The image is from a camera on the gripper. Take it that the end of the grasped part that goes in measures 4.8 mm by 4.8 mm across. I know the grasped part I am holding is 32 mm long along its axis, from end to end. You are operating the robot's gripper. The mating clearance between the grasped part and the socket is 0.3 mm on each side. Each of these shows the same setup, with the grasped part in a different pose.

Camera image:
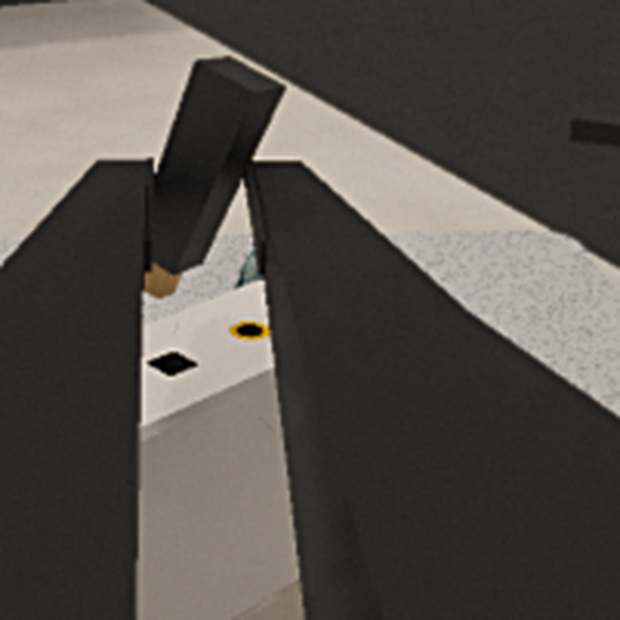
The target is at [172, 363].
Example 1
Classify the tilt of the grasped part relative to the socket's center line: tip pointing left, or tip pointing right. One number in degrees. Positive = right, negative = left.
-21

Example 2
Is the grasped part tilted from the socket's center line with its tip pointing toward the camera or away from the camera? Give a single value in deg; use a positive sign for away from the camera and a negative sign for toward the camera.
0

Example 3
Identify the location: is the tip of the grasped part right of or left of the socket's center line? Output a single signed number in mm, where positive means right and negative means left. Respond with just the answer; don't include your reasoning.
-2.7
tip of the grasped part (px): [153, 288]
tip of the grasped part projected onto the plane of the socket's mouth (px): [152, 378]

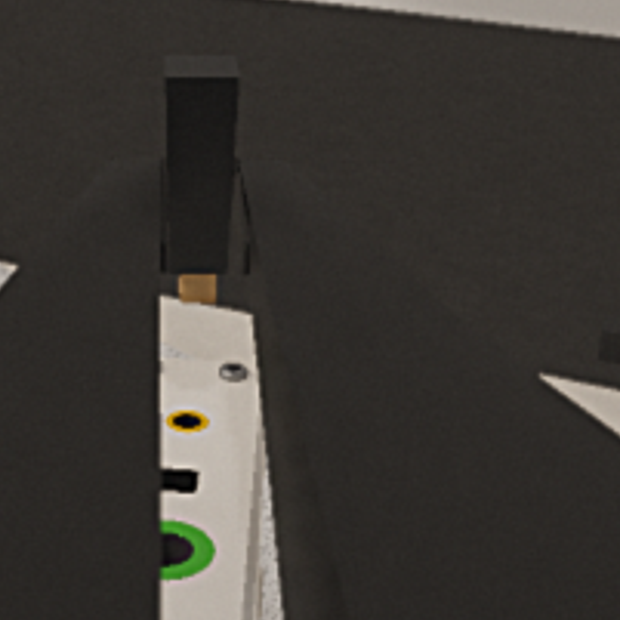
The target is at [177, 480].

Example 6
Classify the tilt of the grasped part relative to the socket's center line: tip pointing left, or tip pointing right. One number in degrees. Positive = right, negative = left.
1

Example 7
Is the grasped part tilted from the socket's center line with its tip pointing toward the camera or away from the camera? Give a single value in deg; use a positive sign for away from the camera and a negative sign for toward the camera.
0

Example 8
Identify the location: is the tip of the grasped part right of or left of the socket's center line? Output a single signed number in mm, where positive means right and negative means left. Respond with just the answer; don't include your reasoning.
2.0
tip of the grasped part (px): [197, 296]
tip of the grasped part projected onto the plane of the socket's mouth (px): [192, 437]

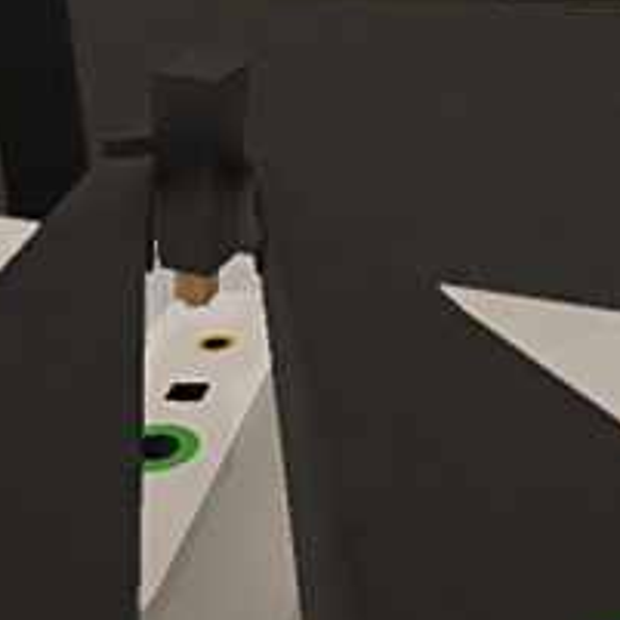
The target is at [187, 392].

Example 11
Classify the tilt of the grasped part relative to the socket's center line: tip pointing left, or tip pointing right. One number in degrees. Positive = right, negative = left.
-7

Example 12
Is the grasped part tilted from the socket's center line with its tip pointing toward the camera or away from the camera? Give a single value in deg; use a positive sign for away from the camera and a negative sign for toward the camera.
2

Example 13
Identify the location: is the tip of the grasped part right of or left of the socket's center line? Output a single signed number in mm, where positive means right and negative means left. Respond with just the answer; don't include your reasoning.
2.9
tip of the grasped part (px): [196, 296]
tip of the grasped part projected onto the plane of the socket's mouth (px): [209, 407]

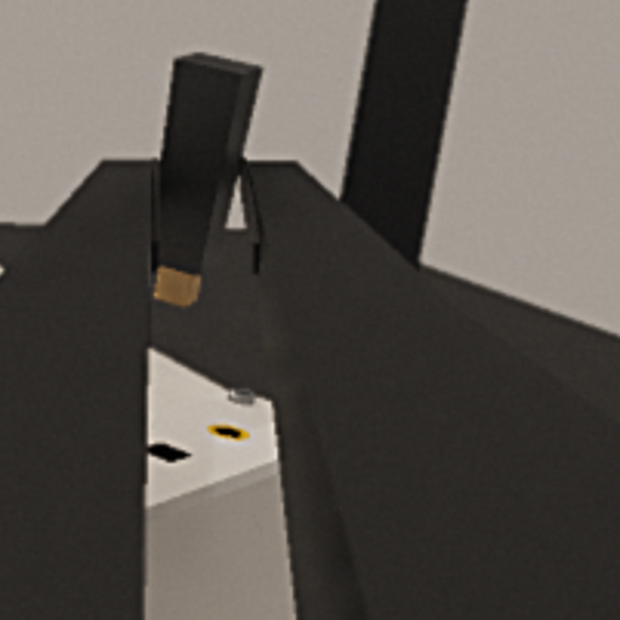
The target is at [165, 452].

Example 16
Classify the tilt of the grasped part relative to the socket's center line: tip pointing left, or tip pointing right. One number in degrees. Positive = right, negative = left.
-1

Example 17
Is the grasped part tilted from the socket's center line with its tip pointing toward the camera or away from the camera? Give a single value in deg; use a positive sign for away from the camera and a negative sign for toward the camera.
5

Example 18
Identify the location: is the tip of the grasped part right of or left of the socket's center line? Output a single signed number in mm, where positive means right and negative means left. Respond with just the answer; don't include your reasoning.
-2.2
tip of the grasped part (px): [175, 298]
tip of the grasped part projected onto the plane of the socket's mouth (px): [150, 443]

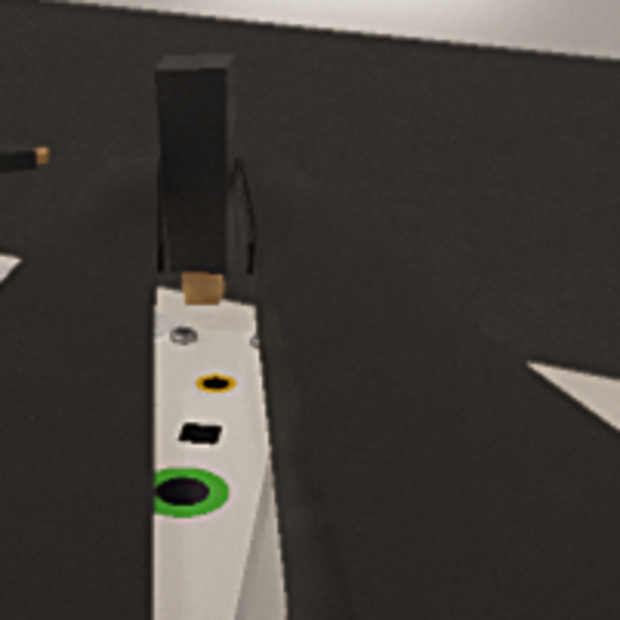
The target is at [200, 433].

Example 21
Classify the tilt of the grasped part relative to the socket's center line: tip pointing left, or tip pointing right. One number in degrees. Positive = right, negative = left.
2

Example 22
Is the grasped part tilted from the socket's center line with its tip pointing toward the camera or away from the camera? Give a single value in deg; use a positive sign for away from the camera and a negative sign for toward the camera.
-4

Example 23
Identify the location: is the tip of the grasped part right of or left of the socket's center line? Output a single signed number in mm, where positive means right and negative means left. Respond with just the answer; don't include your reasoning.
0.4
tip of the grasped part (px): [203, 299]
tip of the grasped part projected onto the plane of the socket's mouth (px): [203, 444]

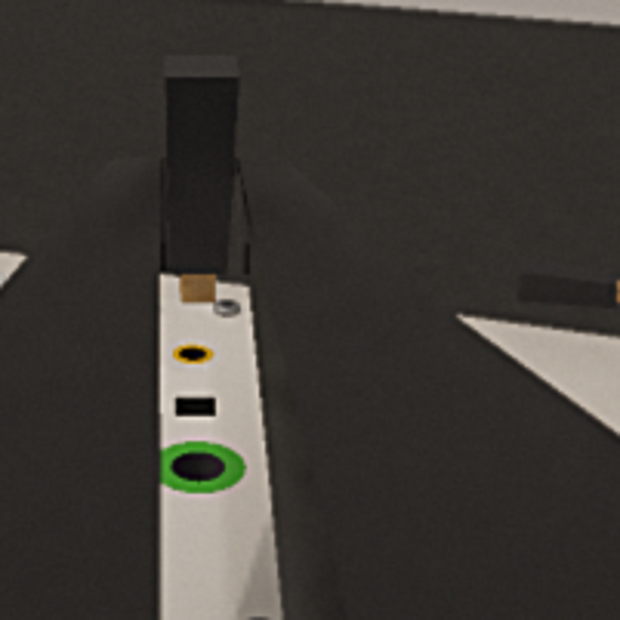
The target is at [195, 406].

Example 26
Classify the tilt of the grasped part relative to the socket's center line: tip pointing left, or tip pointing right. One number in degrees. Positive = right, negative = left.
0

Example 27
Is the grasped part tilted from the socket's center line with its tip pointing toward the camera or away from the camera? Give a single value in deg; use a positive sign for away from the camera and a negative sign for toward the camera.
0

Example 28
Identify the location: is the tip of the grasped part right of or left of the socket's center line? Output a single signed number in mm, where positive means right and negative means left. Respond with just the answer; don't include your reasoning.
0.0
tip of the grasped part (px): [197, 296]
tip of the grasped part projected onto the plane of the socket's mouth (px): [195, 406]

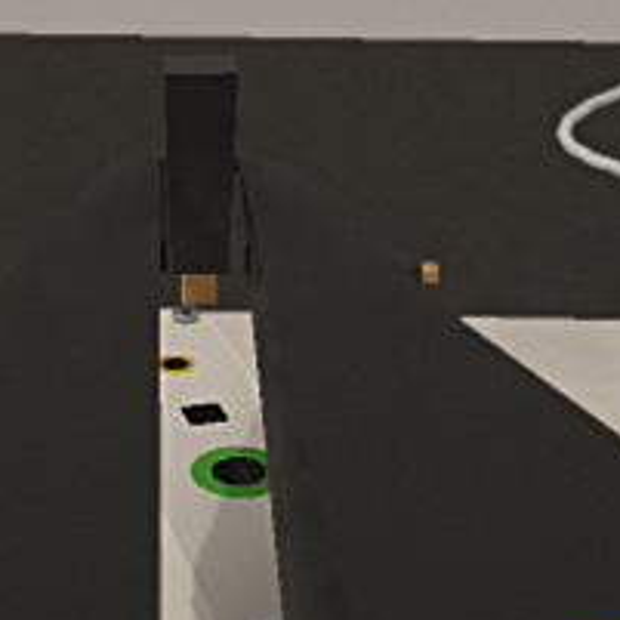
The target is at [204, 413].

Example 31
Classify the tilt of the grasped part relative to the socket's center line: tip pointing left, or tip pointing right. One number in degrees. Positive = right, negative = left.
0

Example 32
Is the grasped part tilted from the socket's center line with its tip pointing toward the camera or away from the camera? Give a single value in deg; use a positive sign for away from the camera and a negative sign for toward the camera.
-1

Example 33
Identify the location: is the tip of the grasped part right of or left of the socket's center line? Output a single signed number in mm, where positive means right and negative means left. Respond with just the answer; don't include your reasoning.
-0.9
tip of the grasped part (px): [199, 297]
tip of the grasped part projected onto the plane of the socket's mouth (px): [198, 404]

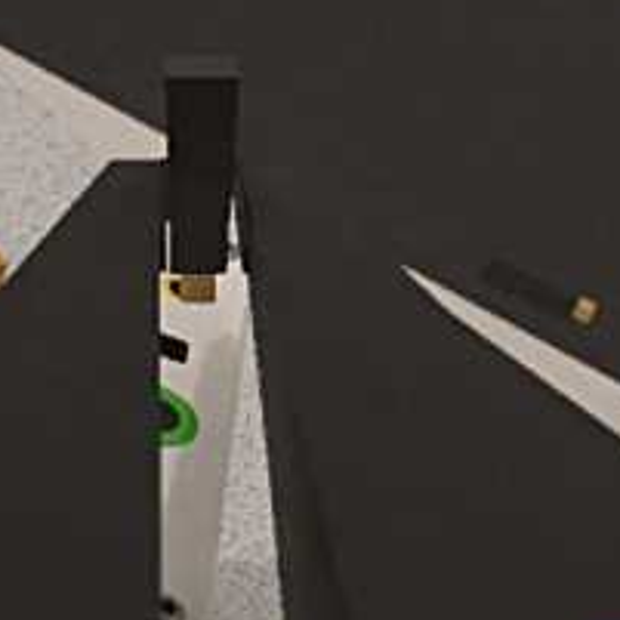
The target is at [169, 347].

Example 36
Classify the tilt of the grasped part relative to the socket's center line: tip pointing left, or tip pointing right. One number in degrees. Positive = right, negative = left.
20

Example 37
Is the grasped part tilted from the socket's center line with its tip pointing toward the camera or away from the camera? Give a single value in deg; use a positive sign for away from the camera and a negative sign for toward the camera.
-5
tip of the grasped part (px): [197, 296]
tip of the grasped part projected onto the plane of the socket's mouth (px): [167, 365]
